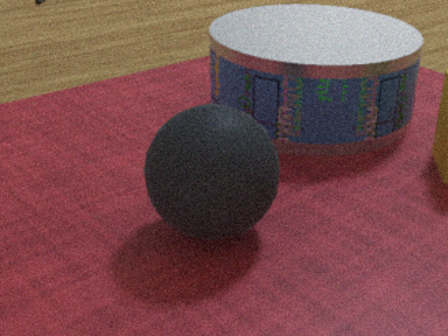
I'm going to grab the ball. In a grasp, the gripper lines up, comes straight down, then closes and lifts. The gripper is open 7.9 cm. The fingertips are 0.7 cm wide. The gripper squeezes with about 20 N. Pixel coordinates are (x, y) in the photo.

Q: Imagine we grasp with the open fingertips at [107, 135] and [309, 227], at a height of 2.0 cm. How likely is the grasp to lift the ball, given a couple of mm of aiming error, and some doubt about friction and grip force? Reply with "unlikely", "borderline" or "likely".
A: likely
